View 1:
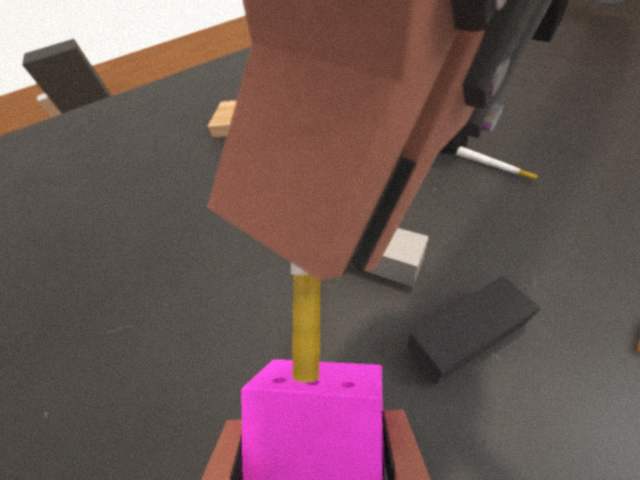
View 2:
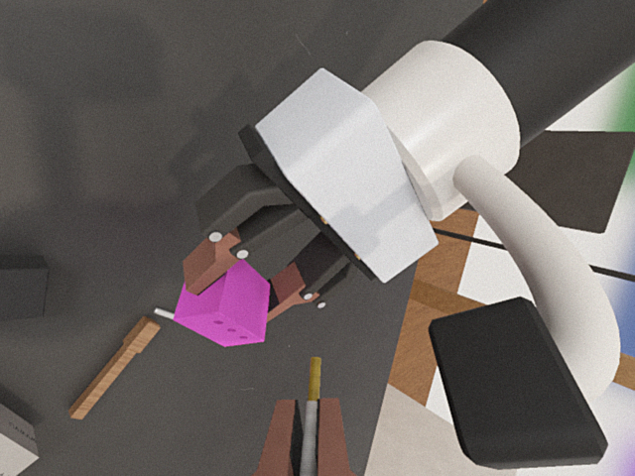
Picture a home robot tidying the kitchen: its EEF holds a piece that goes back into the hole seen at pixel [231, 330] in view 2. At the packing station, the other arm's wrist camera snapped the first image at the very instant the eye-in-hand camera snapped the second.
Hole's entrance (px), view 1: (312, 382)
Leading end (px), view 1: (305, 377)
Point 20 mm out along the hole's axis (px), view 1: (311, 313)
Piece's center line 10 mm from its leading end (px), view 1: (306, 303)
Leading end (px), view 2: (315, 358)
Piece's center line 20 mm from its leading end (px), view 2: (312, 423)
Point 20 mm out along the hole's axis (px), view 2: (222, 375)
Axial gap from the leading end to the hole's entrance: 20 mm
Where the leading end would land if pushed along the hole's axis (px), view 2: (316, 305)

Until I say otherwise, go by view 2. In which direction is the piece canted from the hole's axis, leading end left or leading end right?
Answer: Right

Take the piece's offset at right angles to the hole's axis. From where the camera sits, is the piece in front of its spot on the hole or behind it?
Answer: in front
